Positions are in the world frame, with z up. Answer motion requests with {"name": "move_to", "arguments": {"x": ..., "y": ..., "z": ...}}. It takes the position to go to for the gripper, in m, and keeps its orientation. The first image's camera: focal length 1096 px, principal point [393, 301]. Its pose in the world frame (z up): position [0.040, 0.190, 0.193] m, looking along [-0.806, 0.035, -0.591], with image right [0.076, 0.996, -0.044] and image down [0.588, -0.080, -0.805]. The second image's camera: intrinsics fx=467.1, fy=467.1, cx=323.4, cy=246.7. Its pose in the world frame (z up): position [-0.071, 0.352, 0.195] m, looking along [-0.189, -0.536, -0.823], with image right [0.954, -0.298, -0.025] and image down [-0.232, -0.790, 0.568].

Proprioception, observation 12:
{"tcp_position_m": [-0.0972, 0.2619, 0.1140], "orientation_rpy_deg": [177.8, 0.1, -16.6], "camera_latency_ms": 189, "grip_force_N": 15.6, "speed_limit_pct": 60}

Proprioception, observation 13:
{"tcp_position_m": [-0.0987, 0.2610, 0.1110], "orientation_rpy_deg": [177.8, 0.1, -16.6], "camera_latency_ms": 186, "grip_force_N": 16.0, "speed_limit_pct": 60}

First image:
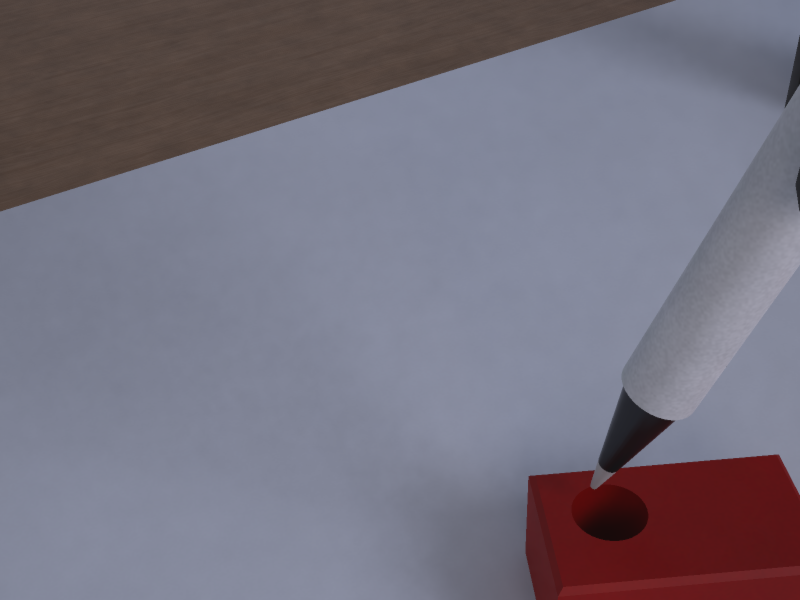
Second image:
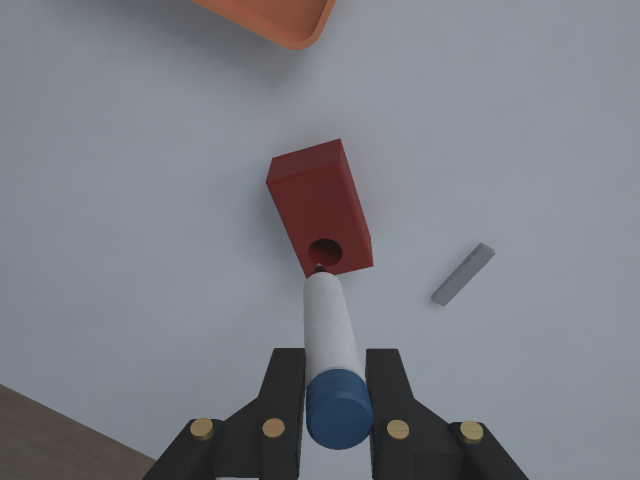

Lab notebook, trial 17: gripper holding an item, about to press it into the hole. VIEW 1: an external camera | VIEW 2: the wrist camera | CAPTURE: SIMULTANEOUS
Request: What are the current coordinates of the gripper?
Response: [-0.0987, 0.2610, 0.1110]

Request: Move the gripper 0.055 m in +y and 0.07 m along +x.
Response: {"name": "move_to", "arguments": {"x": -0.0287, "y": 0.3160, "z": 0.1110}}

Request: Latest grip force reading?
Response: 16.0 N

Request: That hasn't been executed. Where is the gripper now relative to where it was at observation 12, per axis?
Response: [-0.0015, -0.0009, -0.0030]
